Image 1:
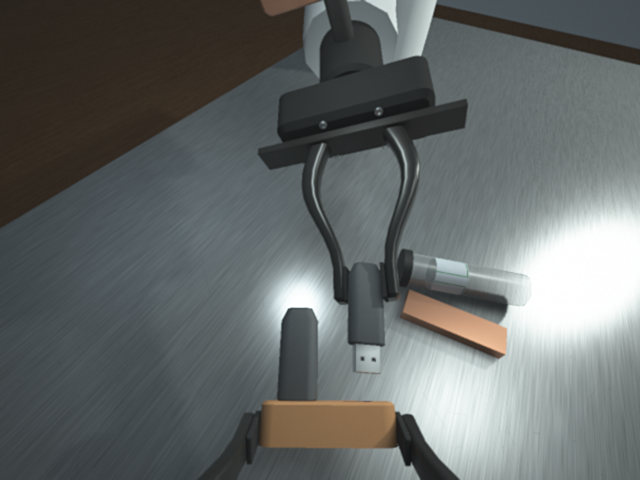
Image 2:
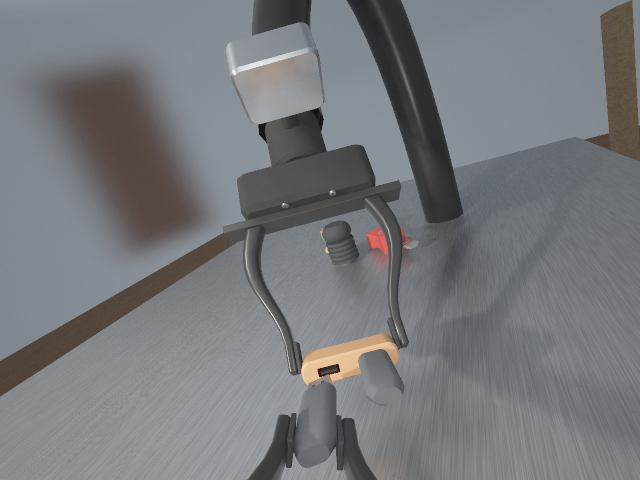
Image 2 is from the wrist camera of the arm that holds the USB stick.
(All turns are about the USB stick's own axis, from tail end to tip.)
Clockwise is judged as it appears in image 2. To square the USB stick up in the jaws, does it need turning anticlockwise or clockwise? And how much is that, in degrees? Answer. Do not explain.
Clockwise, 28.8°
